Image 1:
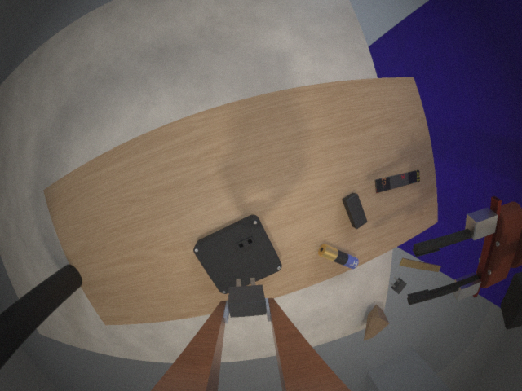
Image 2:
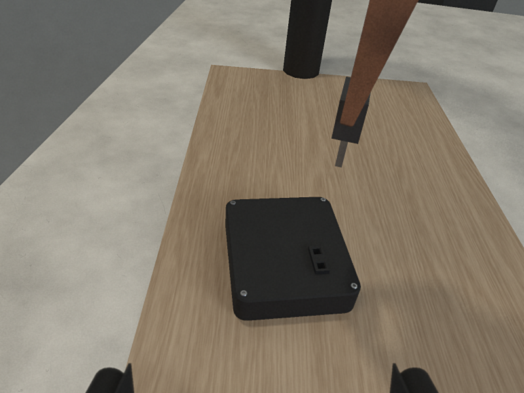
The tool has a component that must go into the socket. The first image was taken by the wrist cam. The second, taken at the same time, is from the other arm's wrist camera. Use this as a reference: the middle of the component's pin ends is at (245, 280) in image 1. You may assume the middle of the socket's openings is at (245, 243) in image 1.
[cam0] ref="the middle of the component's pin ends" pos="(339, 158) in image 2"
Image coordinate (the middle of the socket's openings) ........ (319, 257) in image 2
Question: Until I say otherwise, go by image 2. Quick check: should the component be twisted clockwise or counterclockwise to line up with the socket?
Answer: counterclockwise
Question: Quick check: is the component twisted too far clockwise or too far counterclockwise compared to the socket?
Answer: clockwise
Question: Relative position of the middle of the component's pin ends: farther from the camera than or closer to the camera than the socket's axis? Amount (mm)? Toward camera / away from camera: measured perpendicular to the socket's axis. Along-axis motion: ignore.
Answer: Farther, 2 mm
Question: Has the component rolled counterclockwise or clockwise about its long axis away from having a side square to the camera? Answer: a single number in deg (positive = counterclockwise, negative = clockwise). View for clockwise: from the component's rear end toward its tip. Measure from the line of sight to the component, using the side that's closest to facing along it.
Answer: +1
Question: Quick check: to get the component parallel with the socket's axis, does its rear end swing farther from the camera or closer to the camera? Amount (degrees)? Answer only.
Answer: 0°
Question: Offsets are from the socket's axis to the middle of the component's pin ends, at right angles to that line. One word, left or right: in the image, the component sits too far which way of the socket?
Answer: left
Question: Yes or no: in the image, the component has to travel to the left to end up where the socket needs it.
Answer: No
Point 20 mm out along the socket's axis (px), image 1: (245, 250)
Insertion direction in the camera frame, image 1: [-0.10, -0.15, 0.98]
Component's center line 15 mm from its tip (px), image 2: (345, 134)
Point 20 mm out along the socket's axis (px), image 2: (324, 236)
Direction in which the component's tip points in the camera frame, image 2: [-0.07, 0.75, 0.66]
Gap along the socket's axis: 78 mm
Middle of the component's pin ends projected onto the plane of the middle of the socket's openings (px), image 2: (316, 254)
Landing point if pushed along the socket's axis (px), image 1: (243, 245)
